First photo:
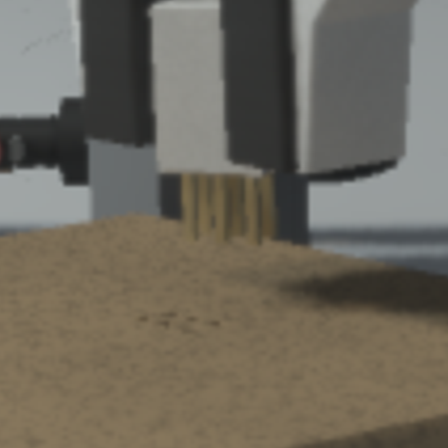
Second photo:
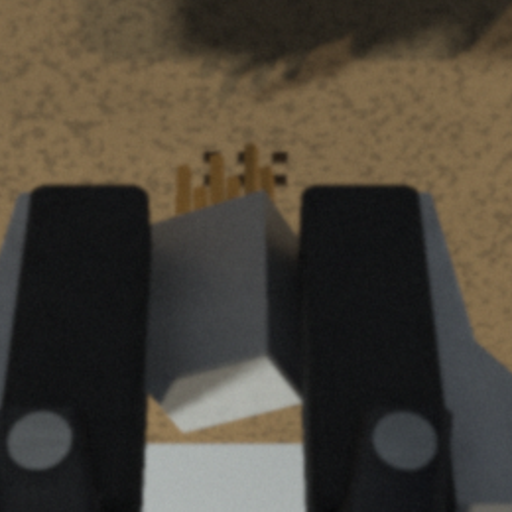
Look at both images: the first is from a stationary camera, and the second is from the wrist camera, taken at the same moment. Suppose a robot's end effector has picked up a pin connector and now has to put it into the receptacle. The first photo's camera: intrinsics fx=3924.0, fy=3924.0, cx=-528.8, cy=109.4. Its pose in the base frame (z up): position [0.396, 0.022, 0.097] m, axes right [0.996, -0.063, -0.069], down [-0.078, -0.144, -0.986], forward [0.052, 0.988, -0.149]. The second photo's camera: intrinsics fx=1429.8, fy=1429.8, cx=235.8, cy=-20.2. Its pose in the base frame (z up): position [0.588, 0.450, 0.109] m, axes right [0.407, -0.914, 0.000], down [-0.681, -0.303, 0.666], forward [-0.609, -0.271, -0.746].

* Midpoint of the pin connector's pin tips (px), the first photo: (230, 239)
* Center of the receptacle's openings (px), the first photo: (181, 321)
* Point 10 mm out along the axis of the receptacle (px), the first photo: (177, 223)
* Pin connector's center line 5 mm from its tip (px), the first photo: (228, 191)
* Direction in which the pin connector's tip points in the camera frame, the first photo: [0.07, 0.99, 0.15]
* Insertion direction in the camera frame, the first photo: [0.07, 0.99, 0.15]
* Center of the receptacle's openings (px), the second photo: (246, 169)
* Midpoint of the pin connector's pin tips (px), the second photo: (225, 168)
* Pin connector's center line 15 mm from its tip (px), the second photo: (224, 300)
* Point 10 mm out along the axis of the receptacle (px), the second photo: (246, 248)
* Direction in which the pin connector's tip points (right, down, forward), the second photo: [0.00, -0.67, 0.75]
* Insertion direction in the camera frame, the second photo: [0.00, -0.67, 0.75]
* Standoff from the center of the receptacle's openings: 6.9 mm
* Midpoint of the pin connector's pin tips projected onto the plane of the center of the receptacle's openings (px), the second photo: (225, 115)
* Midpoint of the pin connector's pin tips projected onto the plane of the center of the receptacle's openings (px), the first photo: (233, 306)
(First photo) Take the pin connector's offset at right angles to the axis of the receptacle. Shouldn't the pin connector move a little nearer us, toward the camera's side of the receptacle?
Yes
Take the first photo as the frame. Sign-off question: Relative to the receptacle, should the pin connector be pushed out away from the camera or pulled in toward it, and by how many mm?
In toward the camera, 6.6 mm
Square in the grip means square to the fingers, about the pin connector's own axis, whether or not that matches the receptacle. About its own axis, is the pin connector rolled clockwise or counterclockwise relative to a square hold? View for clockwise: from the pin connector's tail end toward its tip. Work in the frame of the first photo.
Counterclockwise
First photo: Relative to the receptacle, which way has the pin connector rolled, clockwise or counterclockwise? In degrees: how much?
25 degrees counterclockwise
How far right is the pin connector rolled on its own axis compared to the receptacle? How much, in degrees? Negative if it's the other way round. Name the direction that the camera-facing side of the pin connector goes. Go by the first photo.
+25
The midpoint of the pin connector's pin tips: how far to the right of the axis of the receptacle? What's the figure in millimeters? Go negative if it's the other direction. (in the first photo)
+5.2
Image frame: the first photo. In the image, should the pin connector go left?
Yes
